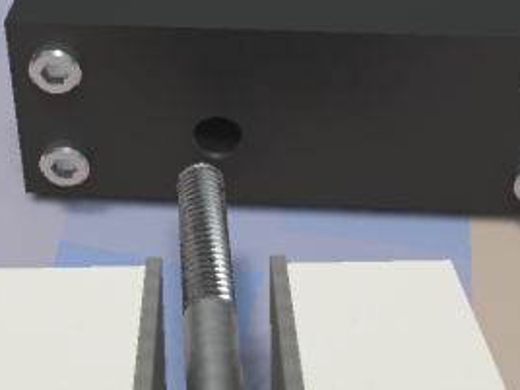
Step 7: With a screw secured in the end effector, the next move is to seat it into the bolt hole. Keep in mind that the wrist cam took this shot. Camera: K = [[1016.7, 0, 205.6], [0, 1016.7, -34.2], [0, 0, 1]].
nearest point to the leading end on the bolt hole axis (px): (212,189)
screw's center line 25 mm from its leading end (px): (213,376)
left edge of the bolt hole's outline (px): (194,135)
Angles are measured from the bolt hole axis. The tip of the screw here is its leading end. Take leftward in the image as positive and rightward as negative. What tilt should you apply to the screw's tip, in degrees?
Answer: -7°
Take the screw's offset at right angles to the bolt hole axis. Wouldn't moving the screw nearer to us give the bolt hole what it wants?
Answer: No
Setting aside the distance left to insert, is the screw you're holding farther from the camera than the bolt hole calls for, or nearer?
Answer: Nearer
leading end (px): (200,180)
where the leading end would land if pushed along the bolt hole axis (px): (206,129)
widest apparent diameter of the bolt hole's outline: 46 px
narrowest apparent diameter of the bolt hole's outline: 36 px
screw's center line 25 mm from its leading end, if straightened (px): (178,375)
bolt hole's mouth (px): (217,137)
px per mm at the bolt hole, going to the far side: 6.9
